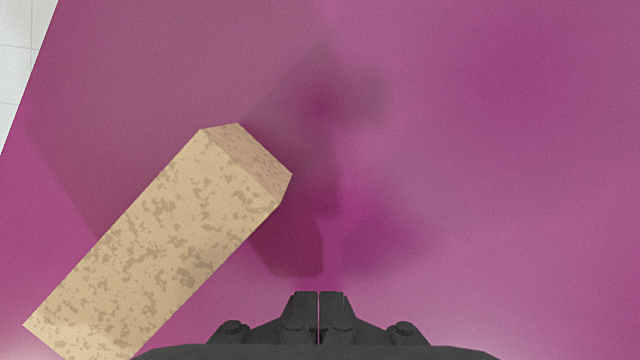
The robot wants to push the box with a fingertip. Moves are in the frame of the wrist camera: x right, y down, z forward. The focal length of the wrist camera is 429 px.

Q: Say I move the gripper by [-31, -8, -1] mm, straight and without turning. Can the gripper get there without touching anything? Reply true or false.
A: false

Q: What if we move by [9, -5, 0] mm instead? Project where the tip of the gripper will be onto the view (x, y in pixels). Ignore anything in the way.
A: [348, 299]

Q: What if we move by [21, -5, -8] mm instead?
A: [394, 307]

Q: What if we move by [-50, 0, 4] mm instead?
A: [157, 311]
